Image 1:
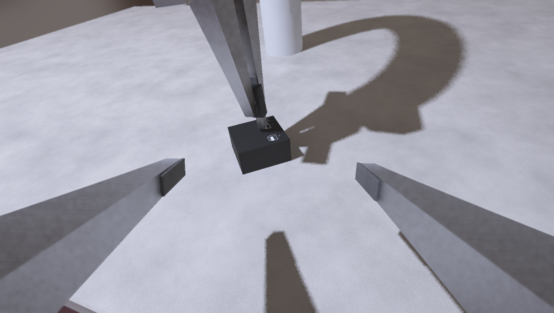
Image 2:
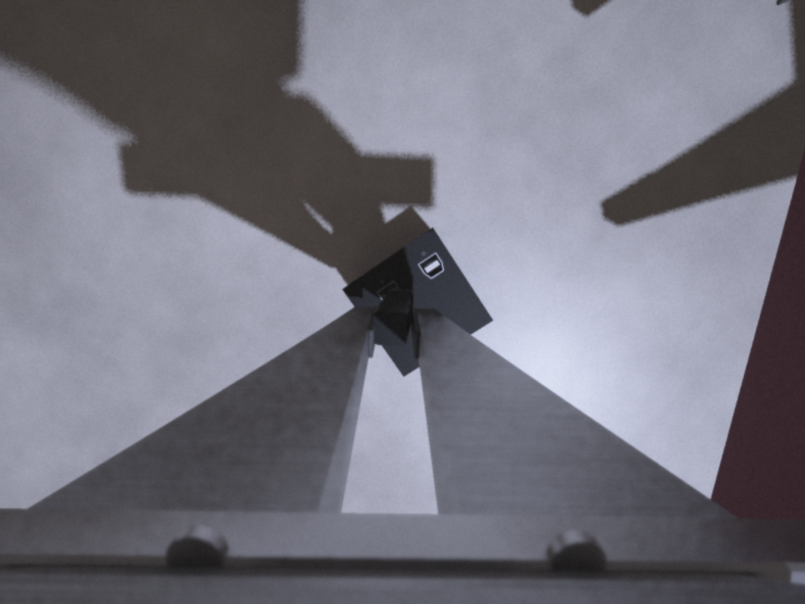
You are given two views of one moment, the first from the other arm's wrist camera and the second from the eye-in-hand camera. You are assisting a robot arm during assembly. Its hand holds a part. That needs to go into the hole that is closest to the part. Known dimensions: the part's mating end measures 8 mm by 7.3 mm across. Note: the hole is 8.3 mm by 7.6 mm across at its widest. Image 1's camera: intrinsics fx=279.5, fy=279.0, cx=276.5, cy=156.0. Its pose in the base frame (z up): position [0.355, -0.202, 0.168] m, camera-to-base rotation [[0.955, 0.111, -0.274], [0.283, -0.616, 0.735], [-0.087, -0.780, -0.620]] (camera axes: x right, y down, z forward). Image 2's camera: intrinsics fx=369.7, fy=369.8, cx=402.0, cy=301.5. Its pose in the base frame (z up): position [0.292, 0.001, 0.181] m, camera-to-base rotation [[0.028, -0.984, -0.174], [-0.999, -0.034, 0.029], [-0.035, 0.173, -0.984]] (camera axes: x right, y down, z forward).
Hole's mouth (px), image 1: (265, 126)
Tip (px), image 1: (262, 126)
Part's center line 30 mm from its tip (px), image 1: (256, 96)
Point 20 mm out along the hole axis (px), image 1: (262, 108)
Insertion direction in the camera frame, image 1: [0.09, 0.78, 0.62]
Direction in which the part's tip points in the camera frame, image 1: [0.16, 0.83, 0.54]
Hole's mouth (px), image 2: (390, 294)
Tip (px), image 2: (402, 297)
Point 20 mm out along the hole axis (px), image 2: (387, 302)
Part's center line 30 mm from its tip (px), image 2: (393, 319)
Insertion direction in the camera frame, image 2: [0.03, -0.17, 0.98]
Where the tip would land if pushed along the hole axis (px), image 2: (403, 296)
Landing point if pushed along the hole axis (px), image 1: (263, 129)
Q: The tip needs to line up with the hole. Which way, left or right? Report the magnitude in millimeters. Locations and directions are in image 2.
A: Left, 5.3 mm
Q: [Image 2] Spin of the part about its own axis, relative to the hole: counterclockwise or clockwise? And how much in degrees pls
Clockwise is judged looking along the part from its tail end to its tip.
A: Clockwise, 36°
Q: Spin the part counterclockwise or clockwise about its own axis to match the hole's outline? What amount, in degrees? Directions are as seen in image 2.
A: Counterclockwise, 36°
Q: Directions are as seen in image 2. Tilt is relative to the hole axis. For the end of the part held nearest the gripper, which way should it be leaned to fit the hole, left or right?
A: right
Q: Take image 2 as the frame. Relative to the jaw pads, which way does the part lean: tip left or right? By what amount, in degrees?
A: Right, 7°
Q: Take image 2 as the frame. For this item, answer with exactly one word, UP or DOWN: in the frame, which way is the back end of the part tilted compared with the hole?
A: DOWN
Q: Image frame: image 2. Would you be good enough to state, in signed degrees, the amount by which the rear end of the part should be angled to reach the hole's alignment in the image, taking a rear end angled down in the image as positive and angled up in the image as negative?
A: -6°
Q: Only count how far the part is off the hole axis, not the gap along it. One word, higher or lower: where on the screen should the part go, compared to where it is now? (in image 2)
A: higher
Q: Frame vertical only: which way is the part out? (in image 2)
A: Toward the bottom
